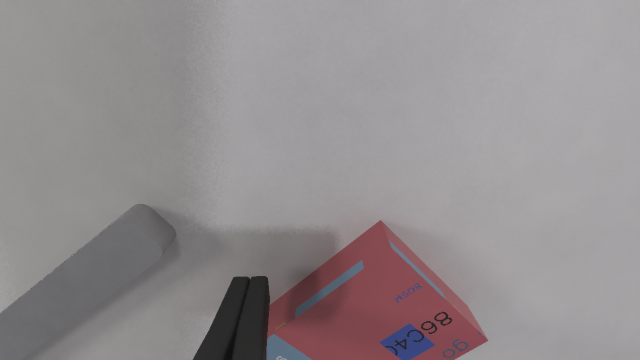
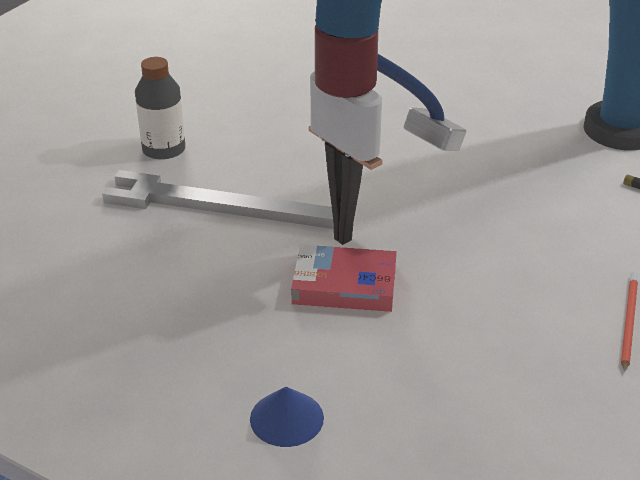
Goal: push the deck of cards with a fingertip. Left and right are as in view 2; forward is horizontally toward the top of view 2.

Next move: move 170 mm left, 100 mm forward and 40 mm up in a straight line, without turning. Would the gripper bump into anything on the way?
No
